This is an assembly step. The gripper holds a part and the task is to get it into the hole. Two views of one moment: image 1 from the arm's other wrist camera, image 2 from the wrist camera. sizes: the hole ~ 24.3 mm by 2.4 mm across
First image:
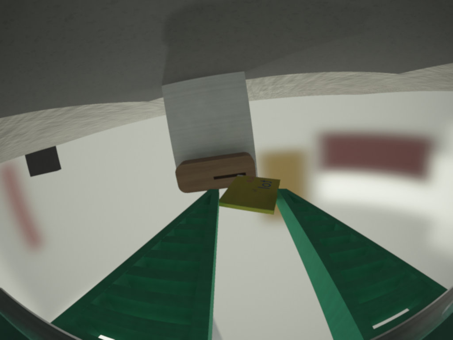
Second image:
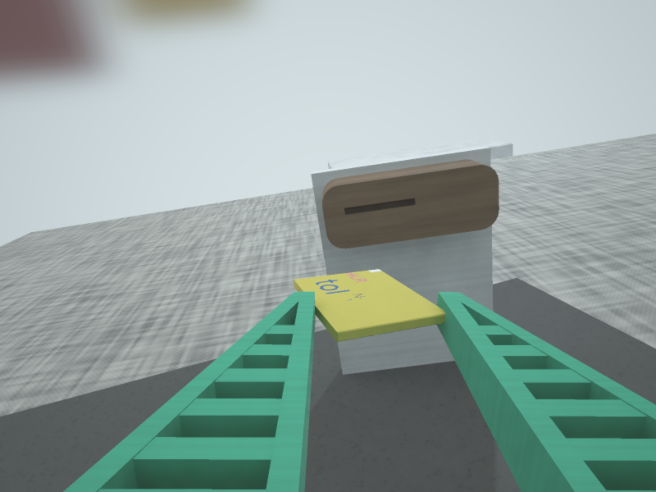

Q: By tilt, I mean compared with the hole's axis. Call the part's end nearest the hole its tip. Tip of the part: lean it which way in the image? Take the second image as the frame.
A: Right
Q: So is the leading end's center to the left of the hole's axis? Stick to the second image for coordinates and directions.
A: yes
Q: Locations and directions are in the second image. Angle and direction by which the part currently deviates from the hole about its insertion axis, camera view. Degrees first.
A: 8° clockwise
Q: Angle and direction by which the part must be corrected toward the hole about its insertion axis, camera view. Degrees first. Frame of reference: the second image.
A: 8° counterclockwise
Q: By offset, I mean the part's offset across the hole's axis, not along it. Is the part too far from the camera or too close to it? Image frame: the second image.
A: Too far from the camera, by 5.8 mm.
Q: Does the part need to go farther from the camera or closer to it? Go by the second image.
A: Closer to the camera, by 5.8 mm.
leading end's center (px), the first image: x=258, y=178
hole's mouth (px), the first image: x=229, y=176
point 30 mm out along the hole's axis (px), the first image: x=230, y=191
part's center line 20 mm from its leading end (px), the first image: x=251, y=195
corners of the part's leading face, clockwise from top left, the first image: x=237, y=174, x=280, y=179, x=280, y=183, x=237, y=178
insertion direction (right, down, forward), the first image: [0.01, -0.26, 0.96]
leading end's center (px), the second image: x=337, y=277
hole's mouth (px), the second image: x=379, y=206
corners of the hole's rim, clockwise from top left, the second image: x=344, y=208, x=414, y=198, x=415, y=204, x=345, y=214
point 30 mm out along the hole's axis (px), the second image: x=393, y=232
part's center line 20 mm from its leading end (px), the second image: x=369, y=304
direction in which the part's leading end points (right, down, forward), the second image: [-0.33, -0.23, 0.92]
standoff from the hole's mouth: 37.2 mm
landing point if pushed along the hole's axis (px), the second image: x=334, y=235
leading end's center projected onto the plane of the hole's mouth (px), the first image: x=250, y=162
